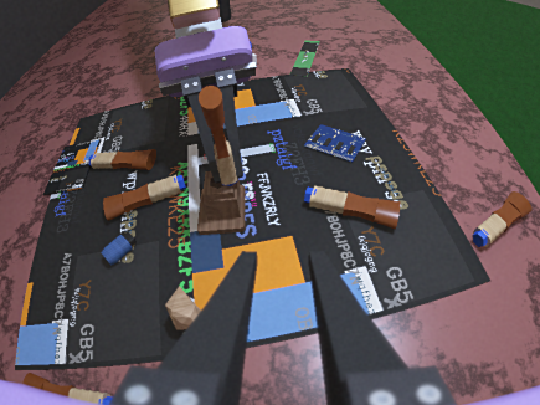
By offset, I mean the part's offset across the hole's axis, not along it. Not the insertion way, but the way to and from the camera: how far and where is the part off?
2.7 mm too close to the camera
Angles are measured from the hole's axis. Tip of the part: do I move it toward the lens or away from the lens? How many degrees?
Toward the lens, 2.5°
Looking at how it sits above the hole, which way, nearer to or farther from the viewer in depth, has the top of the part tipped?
Toward the viewer
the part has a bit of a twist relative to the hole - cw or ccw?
ccw
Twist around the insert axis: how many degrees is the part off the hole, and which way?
10.7°, counterclockwise
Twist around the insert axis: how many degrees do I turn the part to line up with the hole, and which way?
10.7°, clockwise
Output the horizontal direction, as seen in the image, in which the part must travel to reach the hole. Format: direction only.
left
